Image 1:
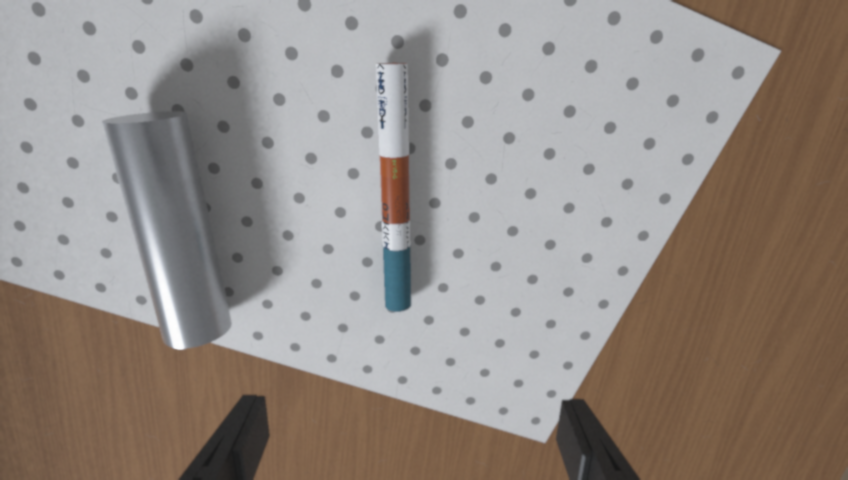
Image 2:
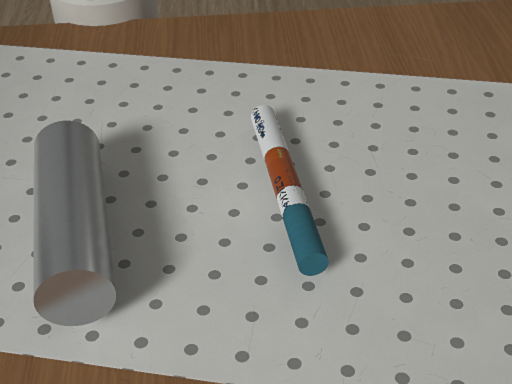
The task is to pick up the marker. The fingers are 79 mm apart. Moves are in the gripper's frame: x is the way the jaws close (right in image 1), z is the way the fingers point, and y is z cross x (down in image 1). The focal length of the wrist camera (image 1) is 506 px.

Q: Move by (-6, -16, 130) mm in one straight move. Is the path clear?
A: Yes

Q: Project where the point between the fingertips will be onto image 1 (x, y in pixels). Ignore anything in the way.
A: (404, 208)

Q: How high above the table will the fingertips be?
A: 40 mm
